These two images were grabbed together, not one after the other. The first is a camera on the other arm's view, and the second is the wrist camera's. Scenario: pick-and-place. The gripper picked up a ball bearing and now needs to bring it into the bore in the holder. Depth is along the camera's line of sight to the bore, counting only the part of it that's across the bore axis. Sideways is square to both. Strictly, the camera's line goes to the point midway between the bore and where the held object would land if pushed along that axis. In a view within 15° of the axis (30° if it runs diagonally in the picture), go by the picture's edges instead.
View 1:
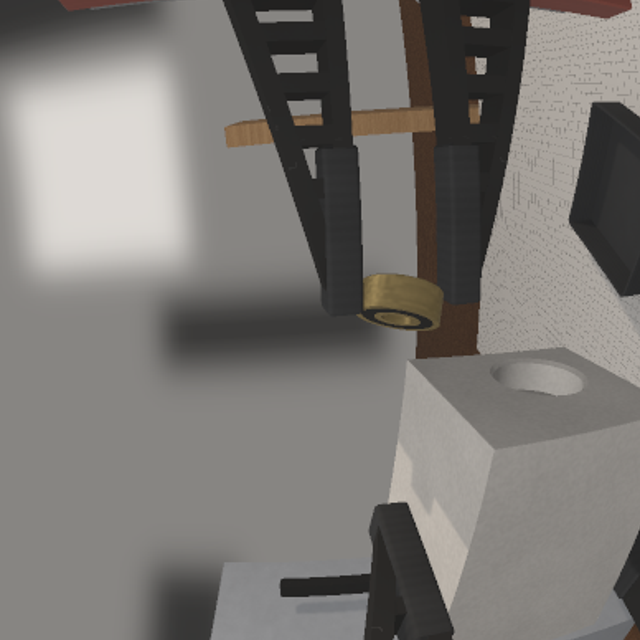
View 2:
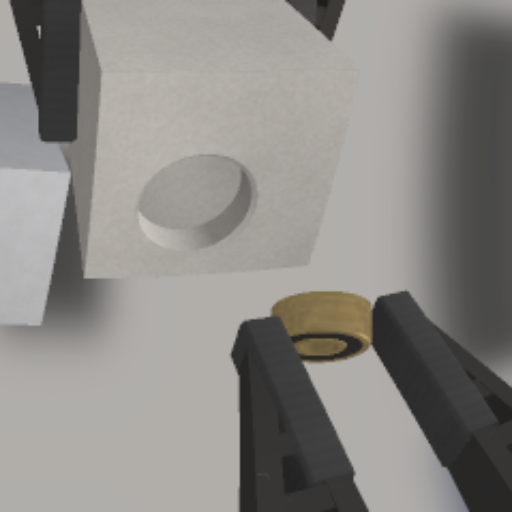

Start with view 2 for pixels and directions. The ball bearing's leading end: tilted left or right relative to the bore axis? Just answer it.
right
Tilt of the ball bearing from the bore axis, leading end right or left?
right
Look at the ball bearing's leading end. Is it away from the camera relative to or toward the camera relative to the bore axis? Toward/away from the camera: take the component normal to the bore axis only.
away
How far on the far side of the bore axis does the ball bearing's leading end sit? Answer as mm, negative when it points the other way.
25.7
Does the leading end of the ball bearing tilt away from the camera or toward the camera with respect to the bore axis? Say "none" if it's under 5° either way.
toward
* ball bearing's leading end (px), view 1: [397, 319]
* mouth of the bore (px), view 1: [539, 375]
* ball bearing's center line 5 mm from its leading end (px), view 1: [401, 293]
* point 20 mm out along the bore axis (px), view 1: [553, 260]
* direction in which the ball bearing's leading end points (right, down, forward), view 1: [-0.25, 0.92, -0.31]
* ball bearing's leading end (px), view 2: [321, 311]
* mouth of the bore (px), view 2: [196, 208]
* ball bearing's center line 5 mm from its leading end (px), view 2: [319, 340]
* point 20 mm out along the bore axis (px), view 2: [232, 305]
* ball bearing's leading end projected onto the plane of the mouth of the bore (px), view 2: [308, 284]
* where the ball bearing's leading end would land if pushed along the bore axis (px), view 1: [394, 352]
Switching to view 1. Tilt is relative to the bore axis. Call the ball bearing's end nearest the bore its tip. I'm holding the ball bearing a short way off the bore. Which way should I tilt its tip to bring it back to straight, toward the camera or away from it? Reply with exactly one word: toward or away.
away
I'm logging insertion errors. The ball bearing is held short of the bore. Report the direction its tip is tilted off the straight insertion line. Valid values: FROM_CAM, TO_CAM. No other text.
TO_CAM
